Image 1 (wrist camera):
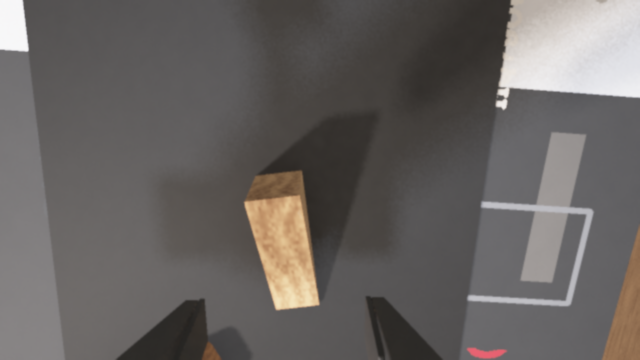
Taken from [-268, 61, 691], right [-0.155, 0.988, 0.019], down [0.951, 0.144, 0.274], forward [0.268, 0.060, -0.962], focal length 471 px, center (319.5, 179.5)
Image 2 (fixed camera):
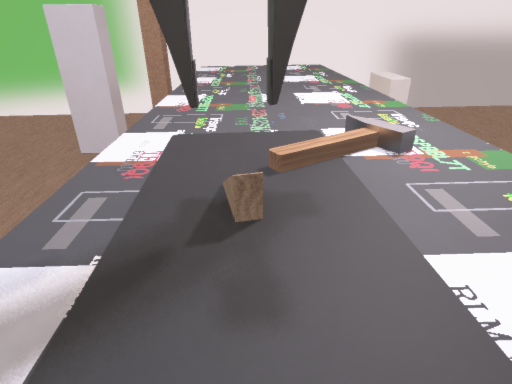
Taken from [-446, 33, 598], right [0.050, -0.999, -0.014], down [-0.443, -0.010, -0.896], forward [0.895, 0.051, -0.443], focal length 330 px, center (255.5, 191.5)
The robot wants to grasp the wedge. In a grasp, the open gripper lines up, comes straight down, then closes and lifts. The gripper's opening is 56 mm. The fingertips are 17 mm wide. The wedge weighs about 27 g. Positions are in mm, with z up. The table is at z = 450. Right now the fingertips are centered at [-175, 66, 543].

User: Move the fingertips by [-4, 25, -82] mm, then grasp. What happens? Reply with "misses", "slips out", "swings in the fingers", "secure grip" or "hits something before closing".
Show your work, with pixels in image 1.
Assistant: Open fingertips: [288, 231] and [395, 230]
Their height above the table: 11 mm
Way in: a finger hits the wedge at [283, 233].
Answer: hits something before closing

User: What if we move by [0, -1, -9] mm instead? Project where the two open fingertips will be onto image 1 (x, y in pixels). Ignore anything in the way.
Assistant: [210, 305] and [360, 303]

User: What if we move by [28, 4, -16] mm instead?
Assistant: [219, 358] and [358, 356]
